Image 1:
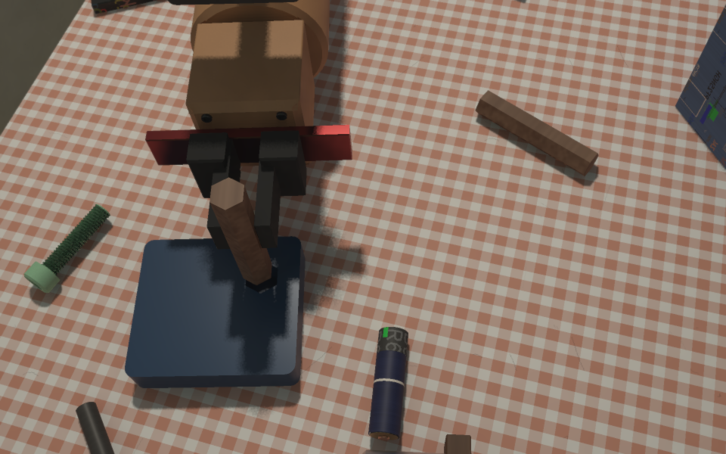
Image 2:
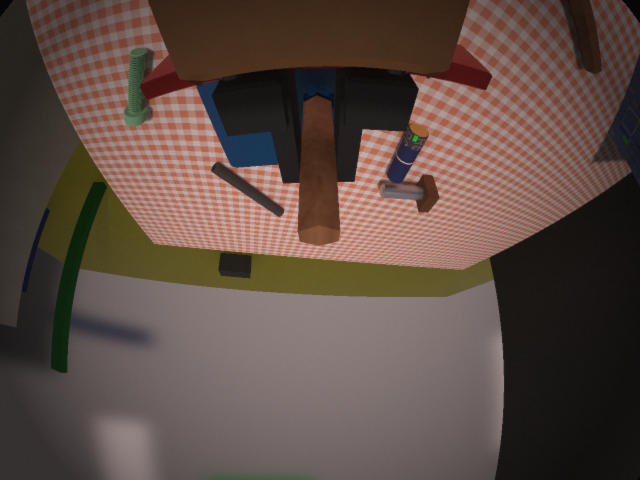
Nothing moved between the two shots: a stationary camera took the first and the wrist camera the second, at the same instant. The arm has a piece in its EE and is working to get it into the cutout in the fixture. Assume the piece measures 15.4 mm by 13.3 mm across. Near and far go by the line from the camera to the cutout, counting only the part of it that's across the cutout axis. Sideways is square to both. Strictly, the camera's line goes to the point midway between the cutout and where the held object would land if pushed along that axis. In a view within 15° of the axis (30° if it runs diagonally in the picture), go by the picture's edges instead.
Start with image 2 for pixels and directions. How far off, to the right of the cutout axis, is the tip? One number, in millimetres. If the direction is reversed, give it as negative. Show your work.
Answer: Tip at x=317, y=107, cutout at x=318, y=100
Gap along the axis ≈ 6.8 mm
Pushed straight in, it lands at x=317, y=100
Its miss has a component of 1.5 px to the left
Scale that way ≈ 1.97 px/mm
Offset = 1.5 / 1.97 = 0.8 mm
Answer: -0.8

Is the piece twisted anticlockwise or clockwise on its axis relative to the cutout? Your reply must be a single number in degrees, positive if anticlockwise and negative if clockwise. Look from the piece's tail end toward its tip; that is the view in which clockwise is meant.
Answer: 0

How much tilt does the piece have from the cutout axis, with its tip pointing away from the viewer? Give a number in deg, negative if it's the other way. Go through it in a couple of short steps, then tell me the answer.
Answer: If it were straight, the piece would be seen about 35° from end-on
It's seen about 35° from end-on
Its tail end leans 35 - 35 = 0°
Answer: 0
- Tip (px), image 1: x=257, y=270
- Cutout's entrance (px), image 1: x=261, y=276
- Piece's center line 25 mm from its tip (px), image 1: x=248, y=246
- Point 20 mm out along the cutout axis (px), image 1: x=254, y=258
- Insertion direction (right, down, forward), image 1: [0.05, 0.49, 0.87]
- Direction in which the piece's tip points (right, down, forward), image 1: [0.05, 0.49, 0.87]
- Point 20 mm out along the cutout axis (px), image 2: x=319, y=123
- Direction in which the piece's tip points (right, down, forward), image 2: [-0.01, -0.92, 0.38]
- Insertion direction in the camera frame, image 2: [0.00, -0.93, 0.38]
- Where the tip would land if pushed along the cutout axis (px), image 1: x=260, y=276
